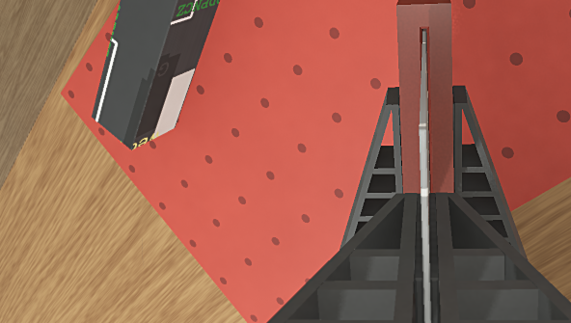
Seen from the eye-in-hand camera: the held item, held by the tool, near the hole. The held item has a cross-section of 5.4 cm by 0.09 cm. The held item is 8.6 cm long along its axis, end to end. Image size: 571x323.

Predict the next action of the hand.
It's lined up and straight, so guide it straight in.
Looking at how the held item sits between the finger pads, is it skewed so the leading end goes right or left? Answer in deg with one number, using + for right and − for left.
0
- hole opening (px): (426, 126)
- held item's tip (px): (426, 128)
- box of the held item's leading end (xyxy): [422, 36, 430, 213]
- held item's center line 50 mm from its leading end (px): (427, 204)
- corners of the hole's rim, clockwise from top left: (421, 32), (427, 32), (431, 212), (426, 212)
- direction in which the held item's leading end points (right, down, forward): [0.06, -0.27, 0.96]
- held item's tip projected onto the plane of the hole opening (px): (426, 126)
